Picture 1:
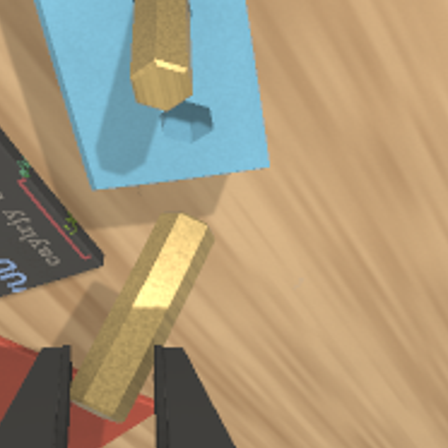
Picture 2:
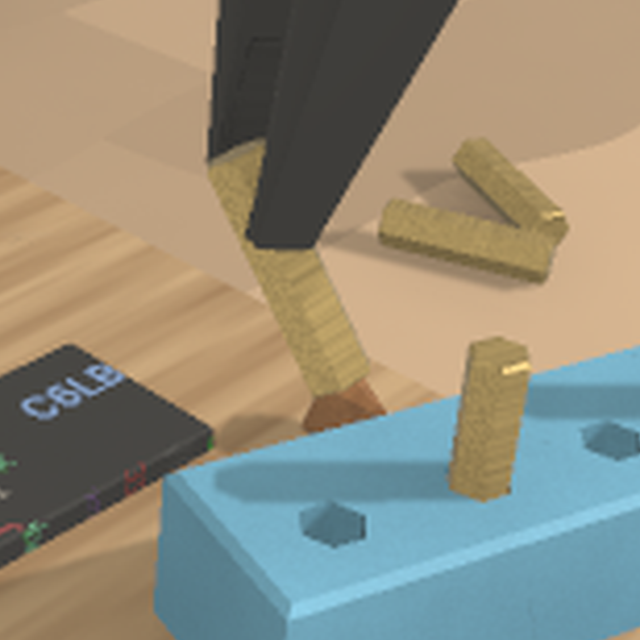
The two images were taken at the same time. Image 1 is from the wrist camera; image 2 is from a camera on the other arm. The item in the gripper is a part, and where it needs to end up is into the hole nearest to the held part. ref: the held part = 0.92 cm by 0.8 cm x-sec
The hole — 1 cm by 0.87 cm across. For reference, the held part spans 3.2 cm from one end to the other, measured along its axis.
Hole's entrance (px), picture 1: (186, 122)
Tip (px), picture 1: (189, 223)
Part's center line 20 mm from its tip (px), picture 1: (131, 338)
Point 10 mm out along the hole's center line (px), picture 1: (187, 160)
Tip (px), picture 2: (342, 381)
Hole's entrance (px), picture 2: (332, 524)
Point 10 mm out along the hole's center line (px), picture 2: (340, 463)
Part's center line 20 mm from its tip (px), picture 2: (276, 241)
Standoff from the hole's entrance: 23.0 mm
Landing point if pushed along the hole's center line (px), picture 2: (323, 526)
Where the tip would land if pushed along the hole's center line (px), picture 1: (187, 128)

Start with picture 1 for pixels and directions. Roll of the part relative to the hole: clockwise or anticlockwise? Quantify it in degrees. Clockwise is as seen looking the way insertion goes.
Anticlockwise, 3°

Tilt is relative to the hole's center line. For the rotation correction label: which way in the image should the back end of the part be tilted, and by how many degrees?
Right, 25°

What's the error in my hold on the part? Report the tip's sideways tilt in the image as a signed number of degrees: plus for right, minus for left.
25°

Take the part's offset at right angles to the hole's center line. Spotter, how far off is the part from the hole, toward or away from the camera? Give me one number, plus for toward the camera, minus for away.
-1.4 mm

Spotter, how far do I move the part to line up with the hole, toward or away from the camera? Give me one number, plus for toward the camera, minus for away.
+1.4 mm

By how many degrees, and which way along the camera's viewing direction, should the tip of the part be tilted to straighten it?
23° away from the camera

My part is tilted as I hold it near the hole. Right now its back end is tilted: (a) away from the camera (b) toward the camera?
a

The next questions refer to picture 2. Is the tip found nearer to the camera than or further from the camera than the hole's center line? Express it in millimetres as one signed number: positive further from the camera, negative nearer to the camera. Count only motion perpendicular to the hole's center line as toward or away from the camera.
-0.8

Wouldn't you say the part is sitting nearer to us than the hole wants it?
Yes
